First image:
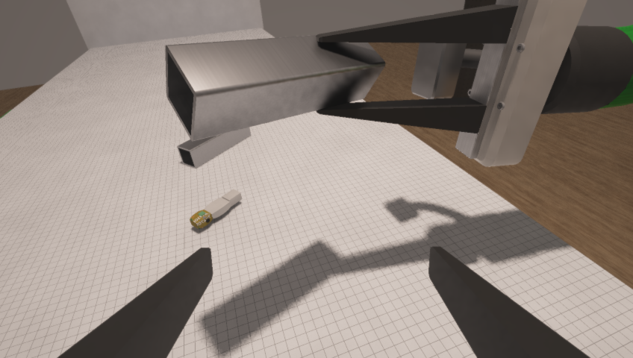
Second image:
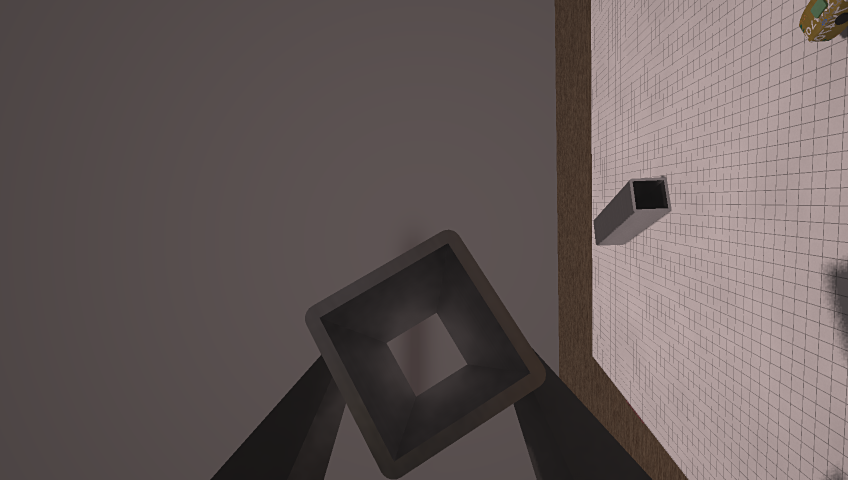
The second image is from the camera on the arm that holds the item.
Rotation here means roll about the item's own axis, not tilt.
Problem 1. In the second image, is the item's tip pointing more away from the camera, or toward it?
away
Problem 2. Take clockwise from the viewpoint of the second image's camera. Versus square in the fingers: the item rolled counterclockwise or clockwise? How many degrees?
counterclockwise, 31°
